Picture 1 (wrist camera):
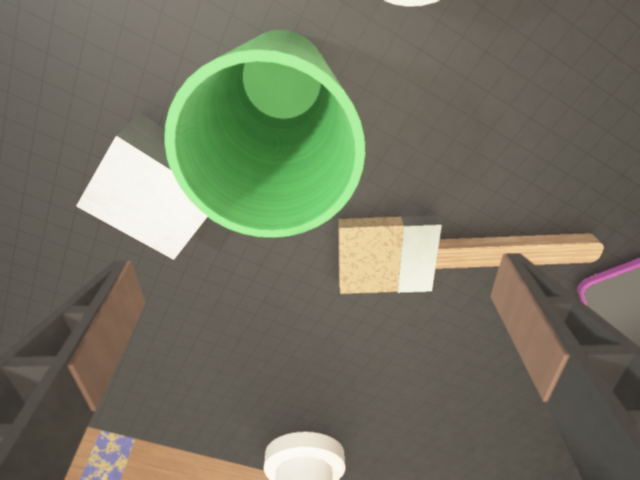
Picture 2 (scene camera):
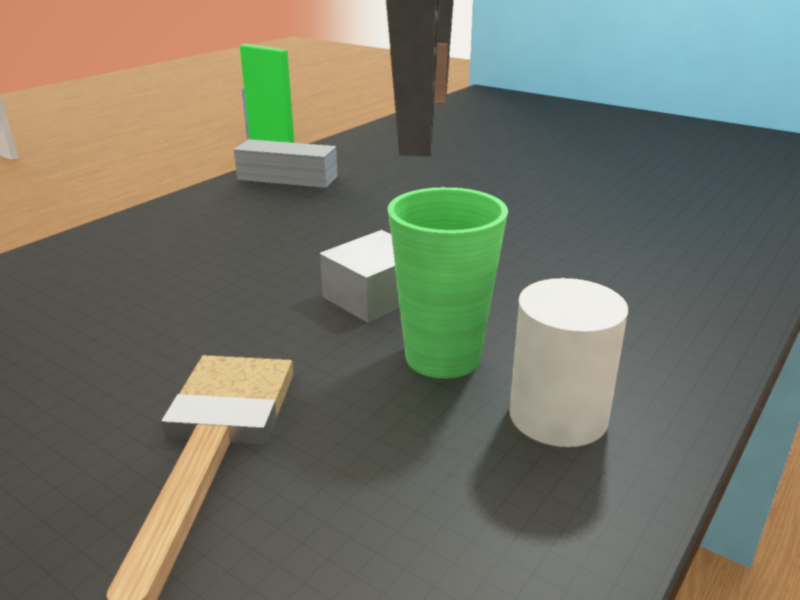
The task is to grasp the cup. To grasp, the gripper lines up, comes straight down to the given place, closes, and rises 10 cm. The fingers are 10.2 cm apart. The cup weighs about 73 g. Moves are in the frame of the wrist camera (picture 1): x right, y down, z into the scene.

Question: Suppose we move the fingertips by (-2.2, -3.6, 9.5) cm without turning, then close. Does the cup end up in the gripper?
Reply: No.

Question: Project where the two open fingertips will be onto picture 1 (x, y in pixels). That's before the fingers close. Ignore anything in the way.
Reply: (174, 192) and (375, 189)

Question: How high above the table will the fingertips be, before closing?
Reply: 6.9 cm

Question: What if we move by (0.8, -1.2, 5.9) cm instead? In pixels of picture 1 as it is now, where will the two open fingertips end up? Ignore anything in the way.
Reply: (217, 239) and (458, 235)

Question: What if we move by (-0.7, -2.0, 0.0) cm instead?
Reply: (115, 213) and (472, 207)
